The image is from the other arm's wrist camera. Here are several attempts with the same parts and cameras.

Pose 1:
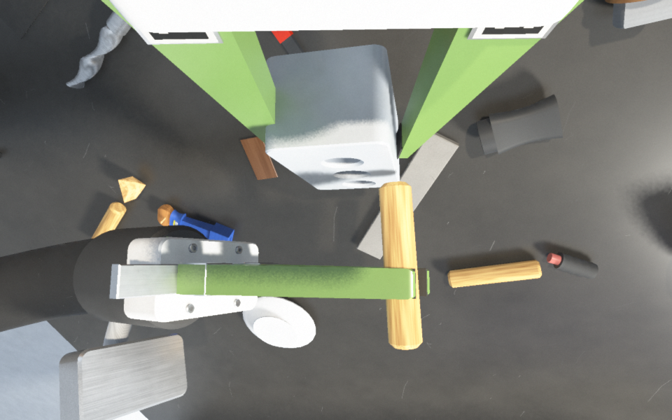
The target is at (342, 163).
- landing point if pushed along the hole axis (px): (394, 172)

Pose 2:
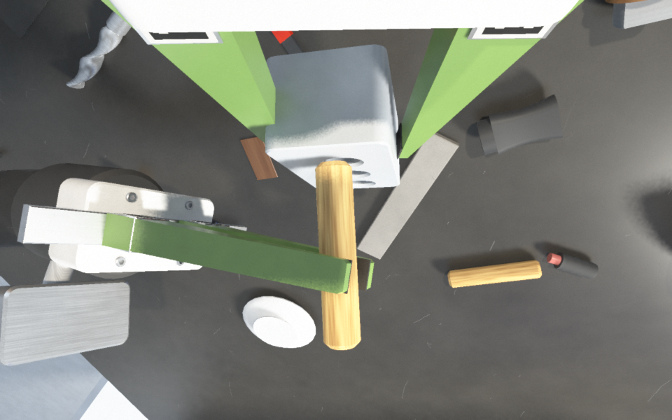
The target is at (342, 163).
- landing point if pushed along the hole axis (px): (333, 160)

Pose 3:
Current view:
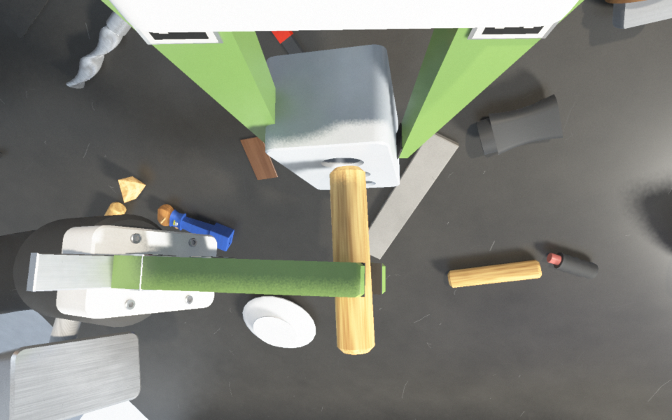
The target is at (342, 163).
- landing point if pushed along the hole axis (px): (347, 162)

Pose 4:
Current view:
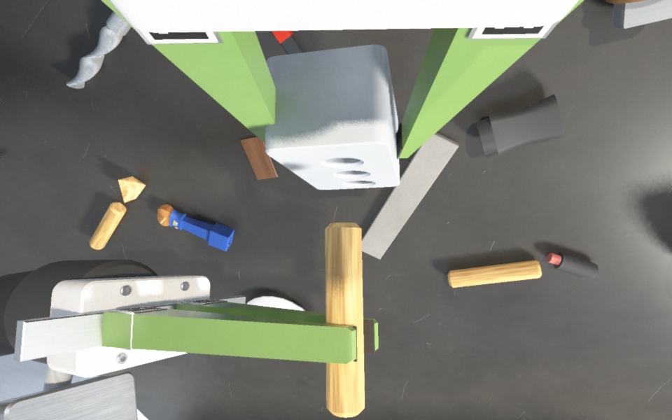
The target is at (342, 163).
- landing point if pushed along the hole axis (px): (342, 163)

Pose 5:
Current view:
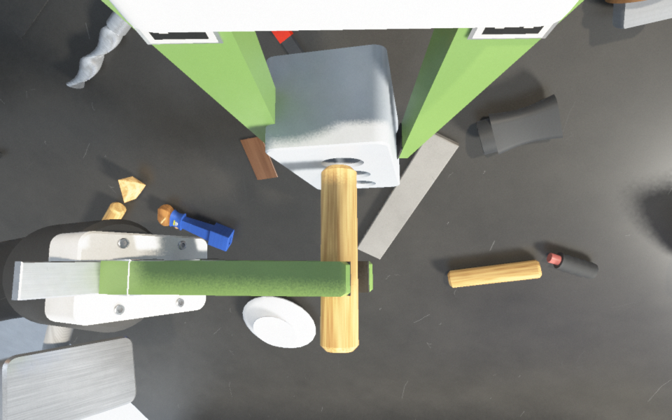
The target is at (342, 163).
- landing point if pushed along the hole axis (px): (338, 163)
